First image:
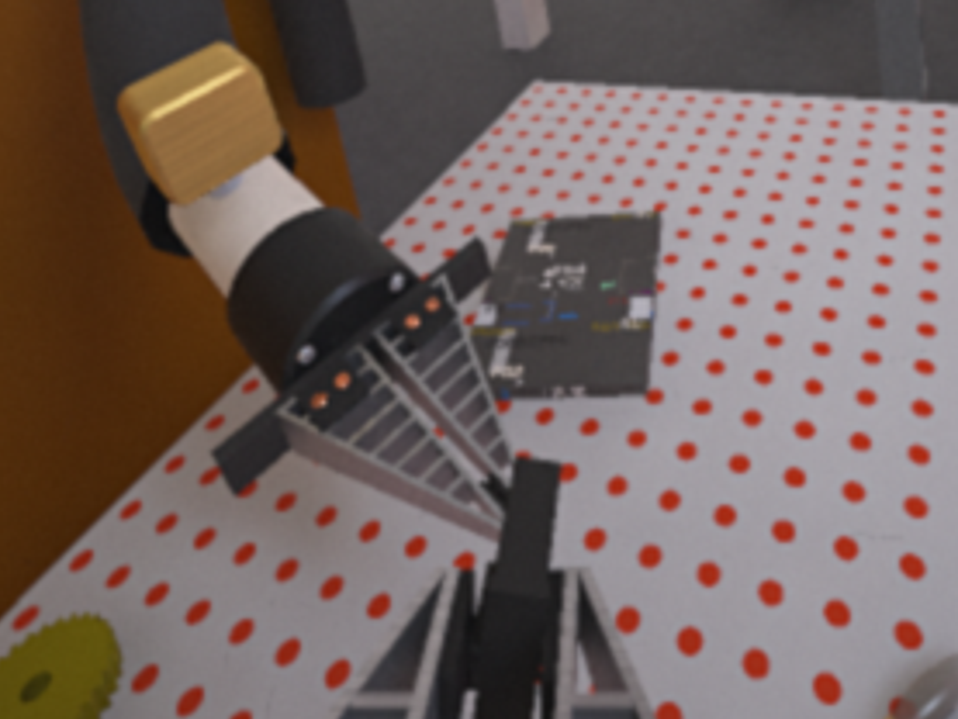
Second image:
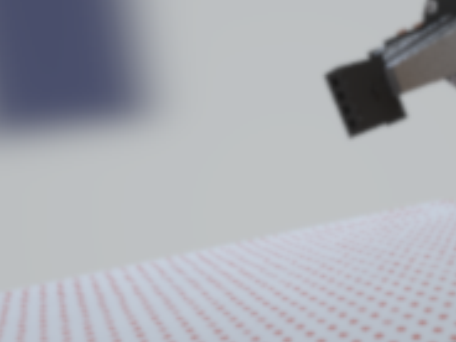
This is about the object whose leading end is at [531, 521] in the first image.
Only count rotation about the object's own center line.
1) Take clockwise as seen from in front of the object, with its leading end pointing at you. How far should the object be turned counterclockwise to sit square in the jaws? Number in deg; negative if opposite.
-7

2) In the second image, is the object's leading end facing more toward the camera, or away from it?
toward

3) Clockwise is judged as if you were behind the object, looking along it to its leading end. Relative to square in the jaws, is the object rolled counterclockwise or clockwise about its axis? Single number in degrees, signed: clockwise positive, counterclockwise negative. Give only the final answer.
7

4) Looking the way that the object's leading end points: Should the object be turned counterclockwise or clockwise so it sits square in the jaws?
counterclockwise

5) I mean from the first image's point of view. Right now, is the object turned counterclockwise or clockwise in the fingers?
clockwise
